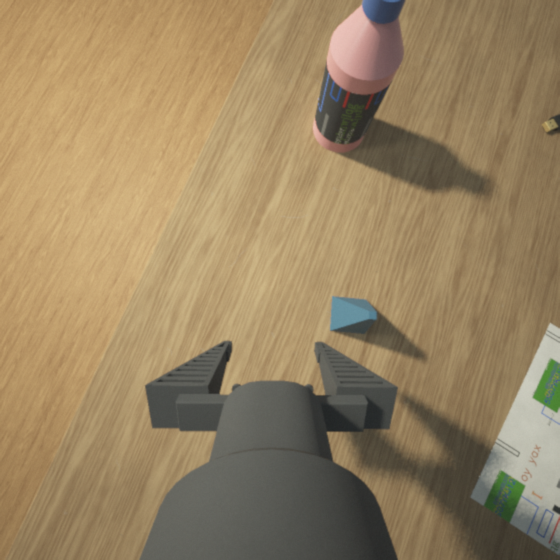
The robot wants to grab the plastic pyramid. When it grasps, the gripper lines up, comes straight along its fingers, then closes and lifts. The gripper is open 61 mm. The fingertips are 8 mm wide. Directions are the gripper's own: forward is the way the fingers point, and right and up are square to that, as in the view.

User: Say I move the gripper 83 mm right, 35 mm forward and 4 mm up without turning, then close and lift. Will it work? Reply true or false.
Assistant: true

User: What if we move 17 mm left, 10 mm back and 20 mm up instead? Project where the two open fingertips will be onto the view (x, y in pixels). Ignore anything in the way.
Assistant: (203, 326) and (293, 327)

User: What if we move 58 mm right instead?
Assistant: (310, 346) and (391, 347)

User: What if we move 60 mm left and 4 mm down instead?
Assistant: (151, 349) and (233, 350)

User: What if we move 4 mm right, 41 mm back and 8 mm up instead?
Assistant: (226, 373) and (333, 374)
